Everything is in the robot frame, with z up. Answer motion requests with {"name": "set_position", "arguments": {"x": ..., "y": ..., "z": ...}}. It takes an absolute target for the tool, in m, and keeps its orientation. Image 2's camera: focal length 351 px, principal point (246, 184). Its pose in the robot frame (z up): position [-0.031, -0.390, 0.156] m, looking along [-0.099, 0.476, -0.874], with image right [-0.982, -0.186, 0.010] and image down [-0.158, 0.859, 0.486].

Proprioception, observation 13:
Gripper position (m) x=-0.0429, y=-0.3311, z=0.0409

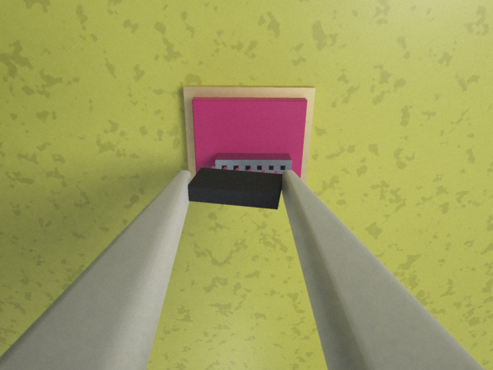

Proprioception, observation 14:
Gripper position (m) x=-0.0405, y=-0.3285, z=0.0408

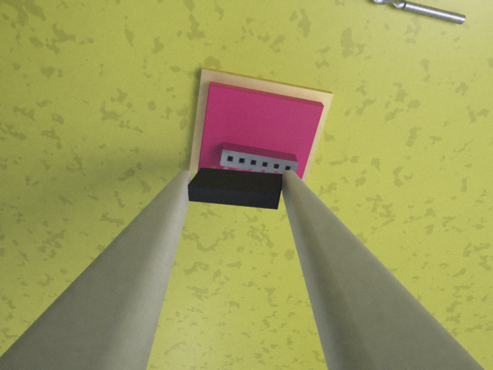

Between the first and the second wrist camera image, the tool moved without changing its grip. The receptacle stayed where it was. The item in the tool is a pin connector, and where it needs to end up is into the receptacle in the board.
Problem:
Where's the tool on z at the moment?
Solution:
0.0408 m
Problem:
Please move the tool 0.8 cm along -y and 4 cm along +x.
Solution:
{"name": "set_position", "arguments": {"x": -0.0005, "y": -0.3365, "z": 0.0408}}
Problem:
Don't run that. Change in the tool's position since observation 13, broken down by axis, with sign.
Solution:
x=0.0024, y=0.0026, z=-0.0001
